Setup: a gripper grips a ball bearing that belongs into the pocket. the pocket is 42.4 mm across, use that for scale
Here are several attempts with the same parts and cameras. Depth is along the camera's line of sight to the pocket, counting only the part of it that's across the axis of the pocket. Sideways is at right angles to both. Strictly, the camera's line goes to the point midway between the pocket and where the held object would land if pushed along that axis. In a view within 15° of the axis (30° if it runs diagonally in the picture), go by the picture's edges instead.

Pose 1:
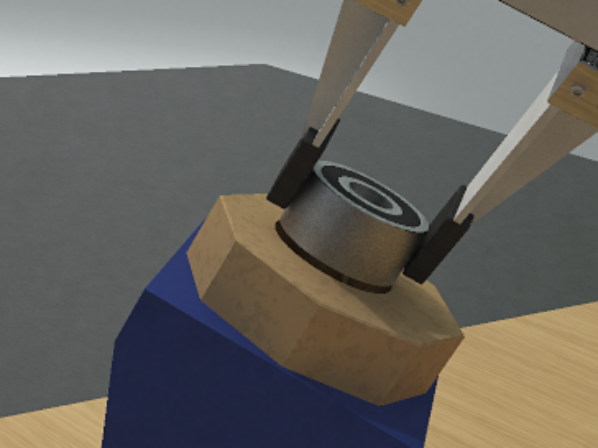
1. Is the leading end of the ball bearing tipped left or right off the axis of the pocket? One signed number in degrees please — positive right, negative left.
0
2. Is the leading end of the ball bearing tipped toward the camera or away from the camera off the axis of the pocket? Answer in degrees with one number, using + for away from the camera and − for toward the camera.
0
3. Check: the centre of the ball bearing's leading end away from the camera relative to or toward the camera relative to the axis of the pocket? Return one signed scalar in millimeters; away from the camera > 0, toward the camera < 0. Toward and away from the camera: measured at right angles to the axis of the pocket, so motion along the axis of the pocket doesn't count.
0
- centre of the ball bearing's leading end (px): (337, 248)

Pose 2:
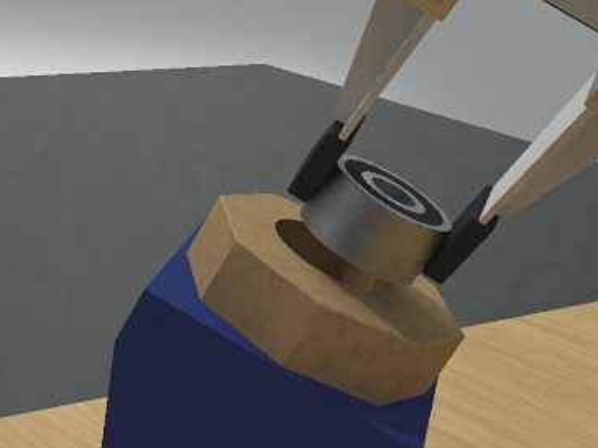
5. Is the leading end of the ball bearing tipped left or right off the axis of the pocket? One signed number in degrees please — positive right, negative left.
-2
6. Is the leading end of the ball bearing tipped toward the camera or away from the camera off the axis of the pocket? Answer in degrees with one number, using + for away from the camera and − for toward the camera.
0
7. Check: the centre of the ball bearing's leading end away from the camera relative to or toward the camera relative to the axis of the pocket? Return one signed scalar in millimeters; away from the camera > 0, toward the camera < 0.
-5
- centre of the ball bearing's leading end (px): (356, 244)

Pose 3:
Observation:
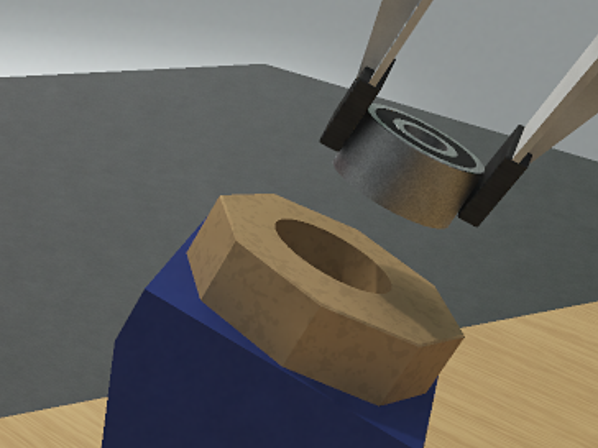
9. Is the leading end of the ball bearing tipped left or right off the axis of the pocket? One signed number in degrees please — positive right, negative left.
0
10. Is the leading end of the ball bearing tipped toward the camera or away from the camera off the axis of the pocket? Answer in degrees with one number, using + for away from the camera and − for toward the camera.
0
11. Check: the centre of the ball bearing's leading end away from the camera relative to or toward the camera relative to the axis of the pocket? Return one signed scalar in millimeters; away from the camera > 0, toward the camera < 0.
7
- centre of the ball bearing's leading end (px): (390, 192)

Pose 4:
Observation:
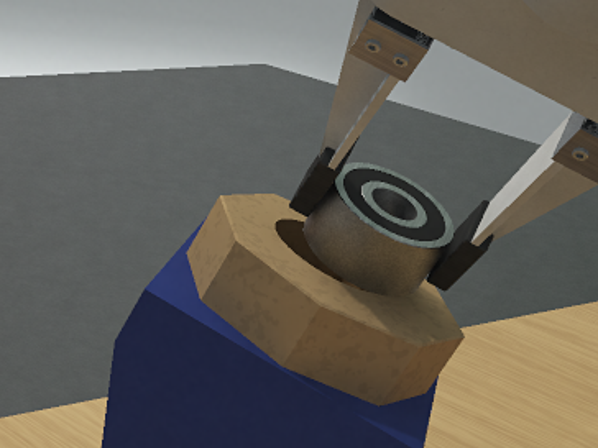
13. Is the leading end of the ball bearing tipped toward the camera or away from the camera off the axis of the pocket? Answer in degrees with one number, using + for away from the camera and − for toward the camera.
12
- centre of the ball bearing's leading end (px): (362, 252)

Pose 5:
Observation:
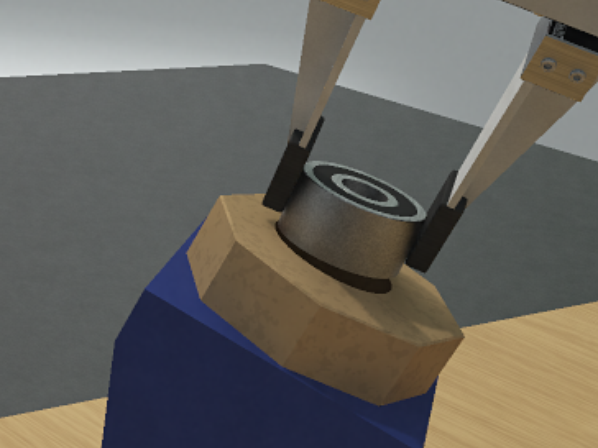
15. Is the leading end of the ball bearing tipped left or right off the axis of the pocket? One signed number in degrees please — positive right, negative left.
6
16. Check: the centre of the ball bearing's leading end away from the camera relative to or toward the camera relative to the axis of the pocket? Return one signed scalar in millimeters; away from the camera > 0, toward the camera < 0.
3
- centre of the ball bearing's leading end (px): (338, 246)

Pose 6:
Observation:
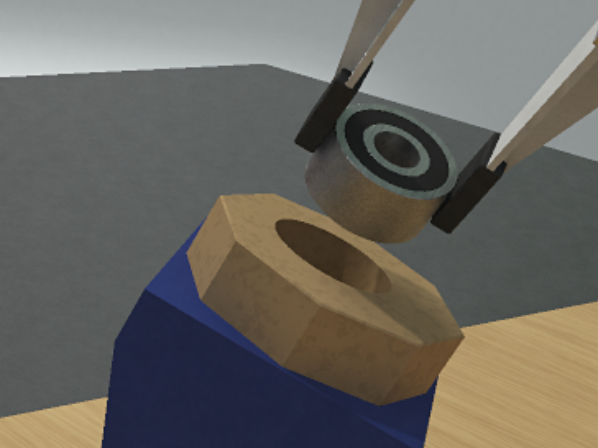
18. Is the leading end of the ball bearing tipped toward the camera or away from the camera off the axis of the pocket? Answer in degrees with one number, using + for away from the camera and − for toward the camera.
21
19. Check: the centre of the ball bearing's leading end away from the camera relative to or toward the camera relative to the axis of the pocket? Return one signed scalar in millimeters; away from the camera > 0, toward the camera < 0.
2
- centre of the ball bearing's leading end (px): (364, 194)

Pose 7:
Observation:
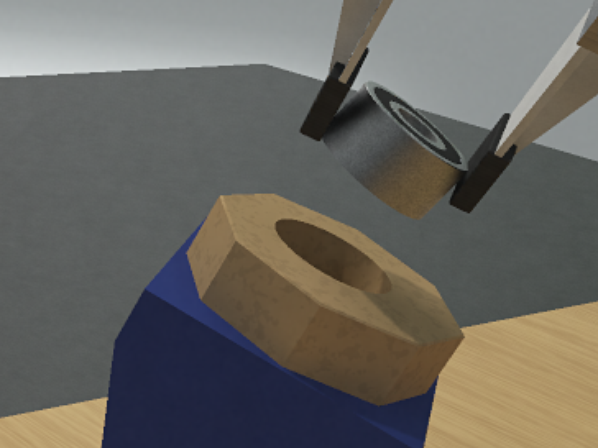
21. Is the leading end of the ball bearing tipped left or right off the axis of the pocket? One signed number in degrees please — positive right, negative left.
-11
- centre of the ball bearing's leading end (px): (371, 173)

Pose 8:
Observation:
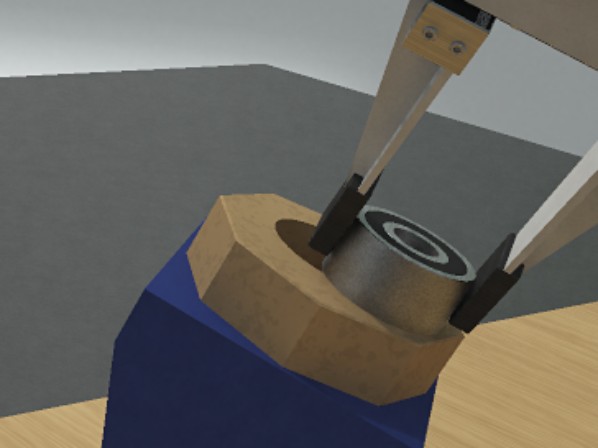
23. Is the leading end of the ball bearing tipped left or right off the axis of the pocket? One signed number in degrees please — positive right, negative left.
0
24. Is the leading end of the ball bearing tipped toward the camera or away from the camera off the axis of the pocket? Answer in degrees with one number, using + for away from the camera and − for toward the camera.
0
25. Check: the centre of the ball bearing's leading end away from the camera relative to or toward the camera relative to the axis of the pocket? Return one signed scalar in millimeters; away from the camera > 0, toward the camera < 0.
-12
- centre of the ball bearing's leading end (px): (380, 296)
